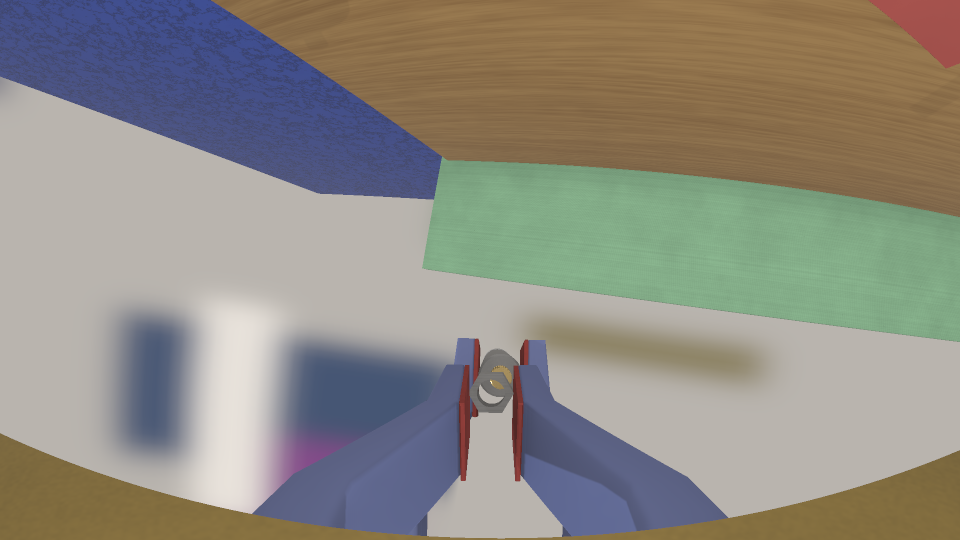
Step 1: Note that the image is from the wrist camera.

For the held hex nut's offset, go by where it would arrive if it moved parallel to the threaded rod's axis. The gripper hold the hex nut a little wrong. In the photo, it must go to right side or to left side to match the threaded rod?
Right side
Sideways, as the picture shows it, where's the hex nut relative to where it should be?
Too far left
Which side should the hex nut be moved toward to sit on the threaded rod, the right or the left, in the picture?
right
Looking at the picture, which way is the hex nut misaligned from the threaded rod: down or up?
Down
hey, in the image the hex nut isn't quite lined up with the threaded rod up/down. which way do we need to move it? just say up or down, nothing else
up
